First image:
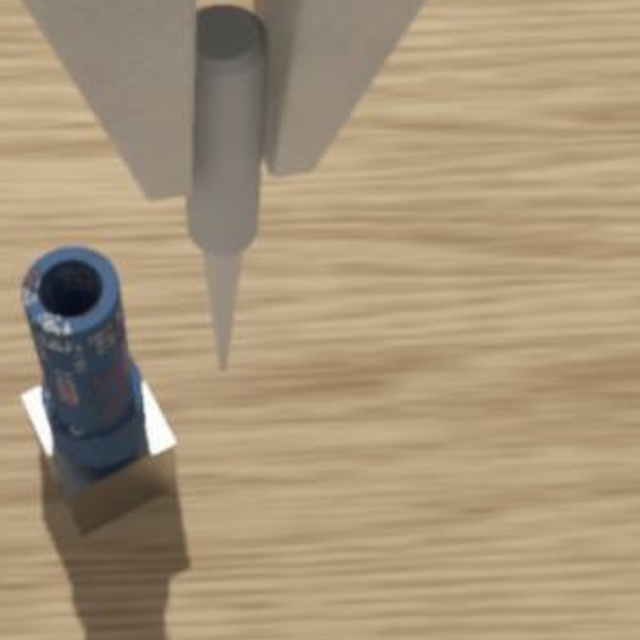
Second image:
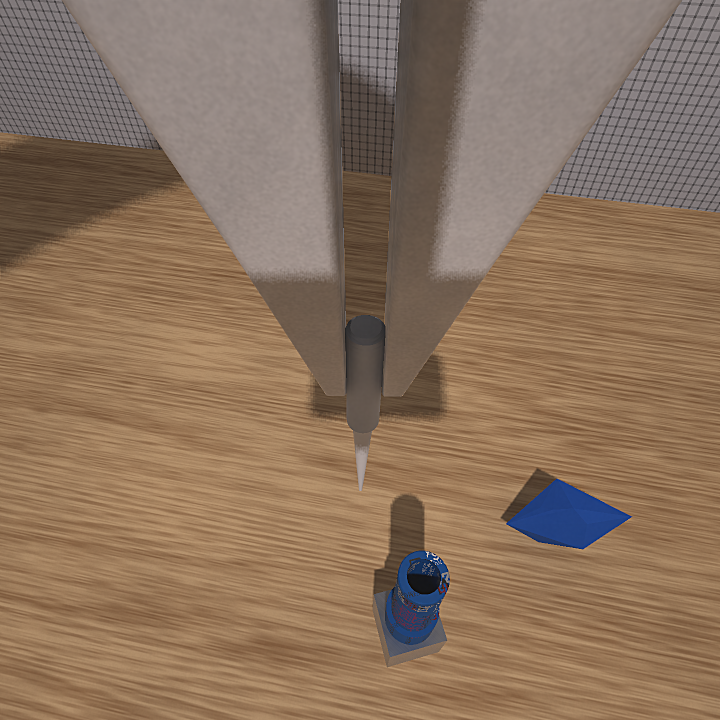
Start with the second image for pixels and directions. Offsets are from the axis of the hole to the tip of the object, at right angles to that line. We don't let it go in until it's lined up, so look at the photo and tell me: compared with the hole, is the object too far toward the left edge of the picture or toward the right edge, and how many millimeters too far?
Toward the left edge, 24.4 mm
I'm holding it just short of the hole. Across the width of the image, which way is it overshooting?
To the left.
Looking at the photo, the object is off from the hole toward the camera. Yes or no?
No
